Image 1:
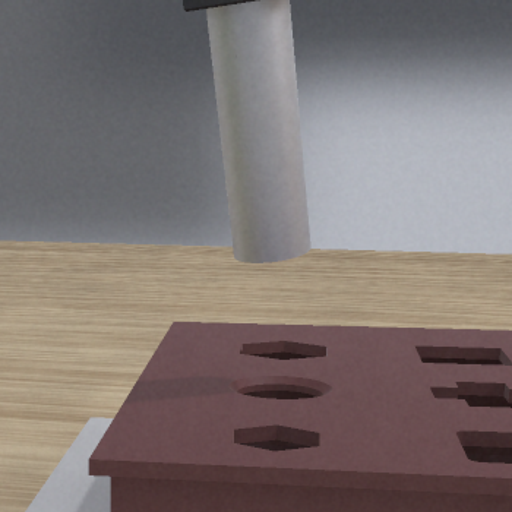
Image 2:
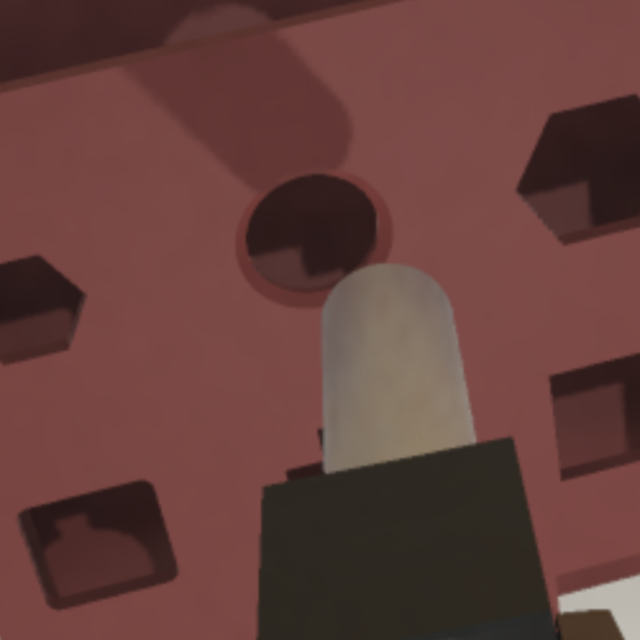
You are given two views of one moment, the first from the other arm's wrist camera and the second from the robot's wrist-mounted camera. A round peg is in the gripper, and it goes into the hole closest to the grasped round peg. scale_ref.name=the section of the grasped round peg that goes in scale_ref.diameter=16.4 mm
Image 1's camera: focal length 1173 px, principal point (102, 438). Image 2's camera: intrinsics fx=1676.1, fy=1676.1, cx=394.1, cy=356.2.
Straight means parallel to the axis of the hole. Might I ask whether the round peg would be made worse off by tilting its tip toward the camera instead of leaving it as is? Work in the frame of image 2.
No

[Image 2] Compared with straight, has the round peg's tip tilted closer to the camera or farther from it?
Farther from the camera.

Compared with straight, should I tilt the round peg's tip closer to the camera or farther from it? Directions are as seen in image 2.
Closer to the camera.

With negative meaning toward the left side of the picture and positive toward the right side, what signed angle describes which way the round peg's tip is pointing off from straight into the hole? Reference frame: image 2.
+7°

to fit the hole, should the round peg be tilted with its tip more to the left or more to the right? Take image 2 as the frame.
left

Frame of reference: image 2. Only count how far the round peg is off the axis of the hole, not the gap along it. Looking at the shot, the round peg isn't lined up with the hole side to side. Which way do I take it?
Left

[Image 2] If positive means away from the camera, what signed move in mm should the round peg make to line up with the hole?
+2.2 mm

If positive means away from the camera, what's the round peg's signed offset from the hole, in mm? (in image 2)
-2.2 mm

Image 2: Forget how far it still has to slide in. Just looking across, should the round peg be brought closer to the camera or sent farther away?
farther away
